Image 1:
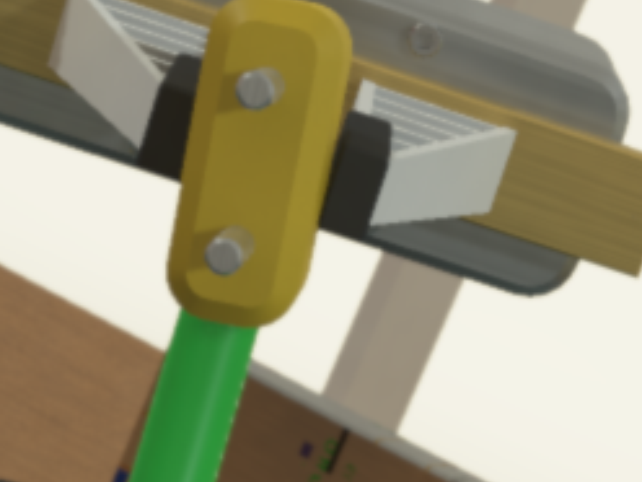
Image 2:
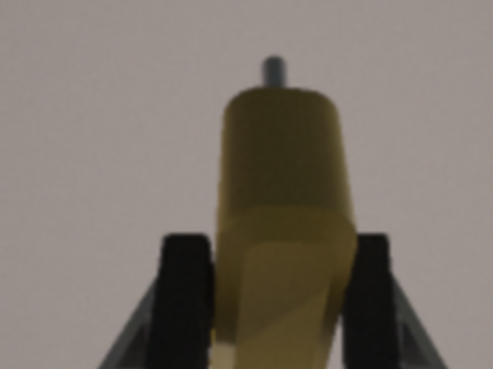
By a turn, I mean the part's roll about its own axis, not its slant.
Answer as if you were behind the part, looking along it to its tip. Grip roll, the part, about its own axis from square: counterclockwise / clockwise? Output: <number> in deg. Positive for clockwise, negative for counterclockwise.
7
